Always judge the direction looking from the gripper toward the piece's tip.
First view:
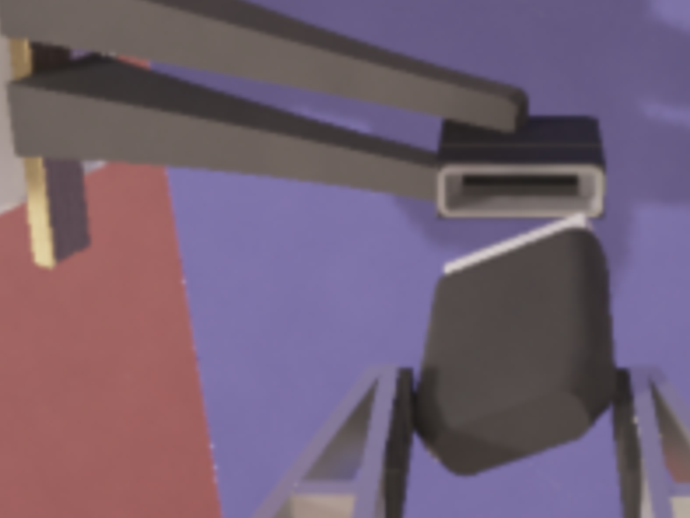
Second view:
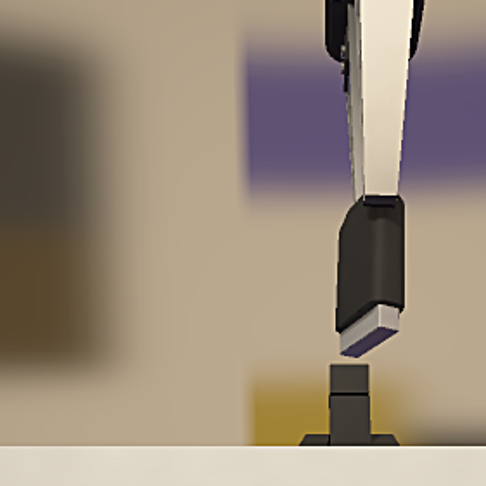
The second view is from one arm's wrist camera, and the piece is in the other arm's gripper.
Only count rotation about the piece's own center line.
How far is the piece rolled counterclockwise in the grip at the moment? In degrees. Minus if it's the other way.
24.4

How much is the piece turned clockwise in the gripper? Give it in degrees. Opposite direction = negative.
-24.4

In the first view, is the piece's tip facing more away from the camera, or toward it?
Away
